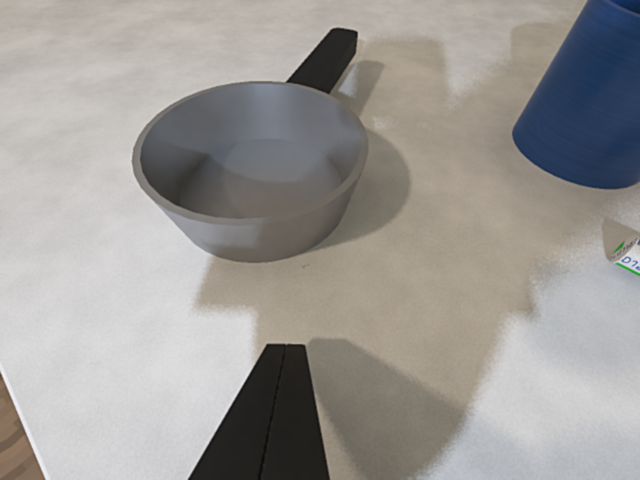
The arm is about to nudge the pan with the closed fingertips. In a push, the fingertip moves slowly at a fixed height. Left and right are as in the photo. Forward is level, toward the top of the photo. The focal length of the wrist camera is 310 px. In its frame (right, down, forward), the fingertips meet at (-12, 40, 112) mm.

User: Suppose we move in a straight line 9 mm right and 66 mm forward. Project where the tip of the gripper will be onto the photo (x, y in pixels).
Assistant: (314, 214)

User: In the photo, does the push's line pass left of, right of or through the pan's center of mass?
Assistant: Right of it

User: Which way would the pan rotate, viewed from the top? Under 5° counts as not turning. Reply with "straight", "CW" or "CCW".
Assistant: CCW

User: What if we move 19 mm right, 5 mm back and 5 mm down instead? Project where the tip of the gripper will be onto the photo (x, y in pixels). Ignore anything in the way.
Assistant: (338, 370)

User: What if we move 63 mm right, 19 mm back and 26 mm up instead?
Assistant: (518, 396)
